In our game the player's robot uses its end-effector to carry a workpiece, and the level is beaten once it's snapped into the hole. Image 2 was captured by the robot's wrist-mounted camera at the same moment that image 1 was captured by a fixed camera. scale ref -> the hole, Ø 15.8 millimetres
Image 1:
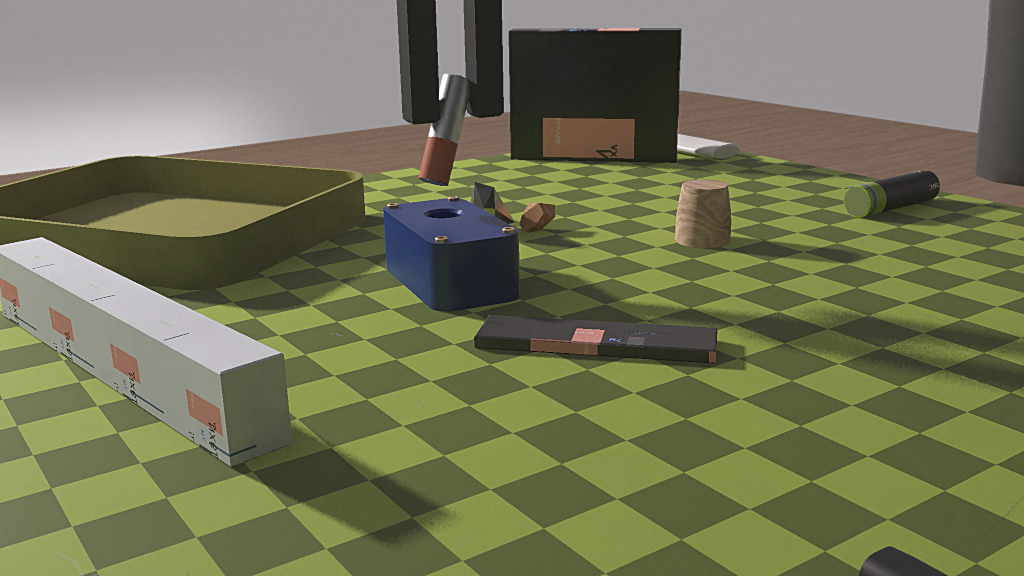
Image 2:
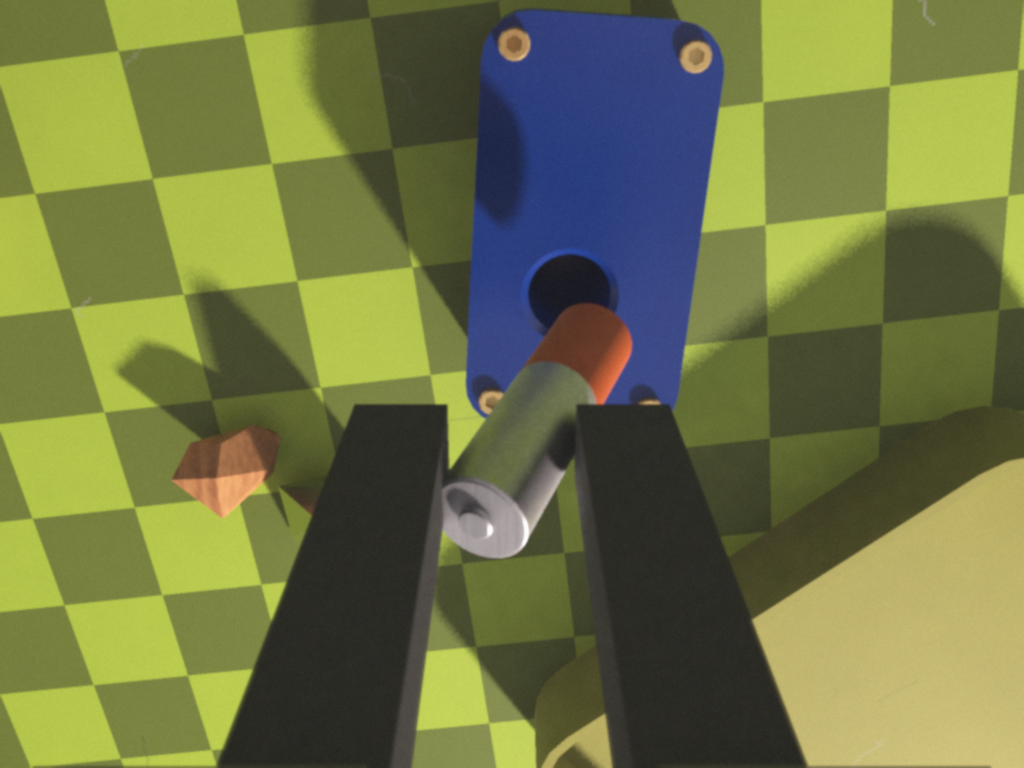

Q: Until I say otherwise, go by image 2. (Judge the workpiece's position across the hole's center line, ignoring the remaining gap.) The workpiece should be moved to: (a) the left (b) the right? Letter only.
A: a
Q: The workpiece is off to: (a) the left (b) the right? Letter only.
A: b
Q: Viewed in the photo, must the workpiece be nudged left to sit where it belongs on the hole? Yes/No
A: Yes
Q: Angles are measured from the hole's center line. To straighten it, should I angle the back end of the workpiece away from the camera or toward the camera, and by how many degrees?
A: Toward the camera, 6.9 degrees
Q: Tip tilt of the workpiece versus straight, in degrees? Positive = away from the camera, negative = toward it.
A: -6.9°
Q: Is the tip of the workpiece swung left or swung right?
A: It's swung right.
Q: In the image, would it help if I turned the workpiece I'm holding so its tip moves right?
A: No
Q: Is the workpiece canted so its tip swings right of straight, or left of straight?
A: Right
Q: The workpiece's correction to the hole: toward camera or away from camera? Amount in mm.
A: Toward camera, 3.8 mm.
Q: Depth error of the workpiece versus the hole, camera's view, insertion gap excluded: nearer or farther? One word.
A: farther
